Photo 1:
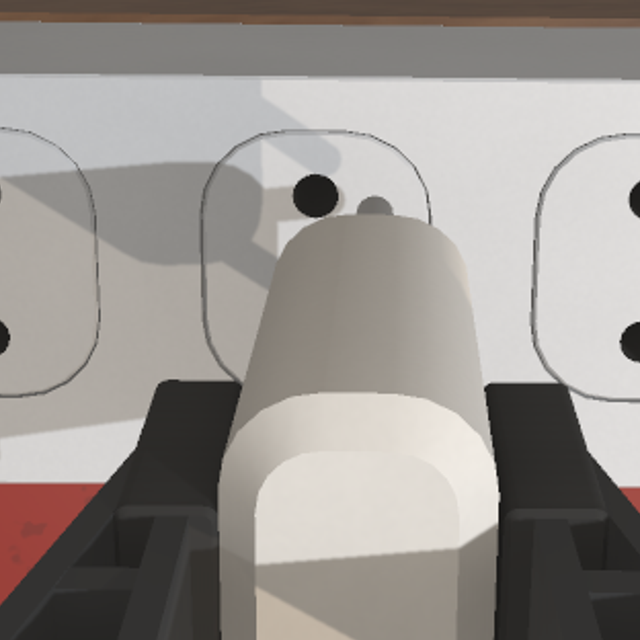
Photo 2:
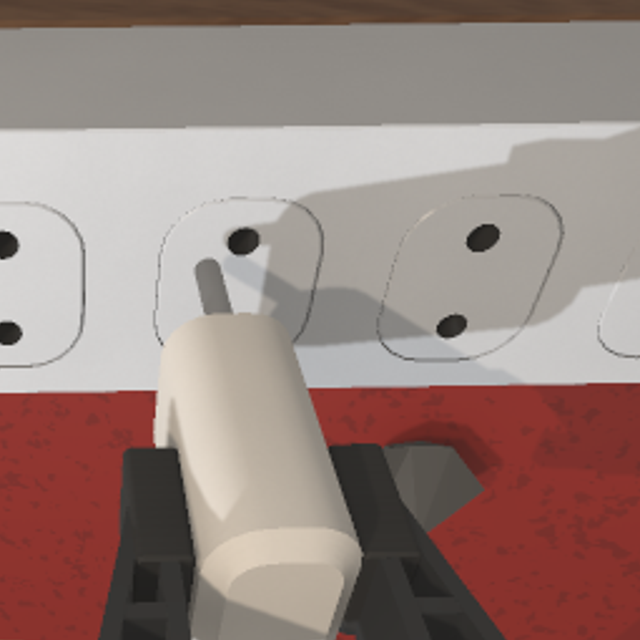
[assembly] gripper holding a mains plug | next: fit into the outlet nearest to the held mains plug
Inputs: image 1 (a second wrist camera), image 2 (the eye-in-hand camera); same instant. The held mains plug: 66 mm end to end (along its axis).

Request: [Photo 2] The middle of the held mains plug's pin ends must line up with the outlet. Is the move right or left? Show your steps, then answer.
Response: Leading end at [200, 313], outlet at [236, 287]
Gap along the axis ≈ 7.2 mm
Pushed straight in, it lands at [196, 289]
Its miss has a component of 40.0 px left
Scale that way ≈ 5.67 px/mm
Offset = 40.0 / 5.67 = 7.1 mm
Answer: right
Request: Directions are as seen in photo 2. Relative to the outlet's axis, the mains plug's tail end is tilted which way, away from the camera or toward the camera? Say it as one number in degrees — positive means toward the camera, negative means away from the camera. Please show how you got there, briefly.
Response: If it were straight, the mains plug would be seen about 38° from end-on
It's seen about 38° from end-on
Its tail end leans 38 - 38 = 0°
Answer: 0
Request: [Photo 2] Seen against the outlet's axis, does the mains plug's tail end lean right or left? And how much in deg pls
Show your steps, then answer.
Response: Leading end at [200, 313]
50 mm back along its center line: [252, 532]
If it were straight, that would be at [244, 532]
The difference has a component of 8.1 px right
At about 7.28 px/mm, that's 8.1 / 7.28 = 1.1 mm
Its tail end leans asin(1.1 / 50) = 1° that way, so its leading end points left
Answer: right, 1°
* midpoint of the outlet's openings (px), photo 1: [315, 268]
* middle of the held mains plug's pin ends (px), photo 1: [374, 288]
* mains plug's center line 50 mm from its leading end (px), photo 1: [362, 501]
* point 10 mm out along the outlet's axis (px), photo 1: [312, 297]
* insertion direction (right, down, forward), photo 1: [-0.01, -0.25, 0.97]
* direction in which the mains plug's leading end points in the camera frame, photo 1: [0.02, -0.24, 0.97]
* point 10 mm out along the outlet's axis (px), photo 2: [245, 321]
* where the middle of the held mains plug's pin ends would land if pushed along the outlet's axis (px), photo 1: [373, 267]
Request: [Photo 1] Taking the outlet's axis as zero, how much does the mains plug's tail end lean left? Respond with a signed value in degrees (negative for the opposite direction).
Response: 1
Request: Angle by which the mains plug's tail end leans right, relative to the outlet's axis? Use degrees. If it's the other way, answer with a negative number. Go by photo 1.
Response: -1
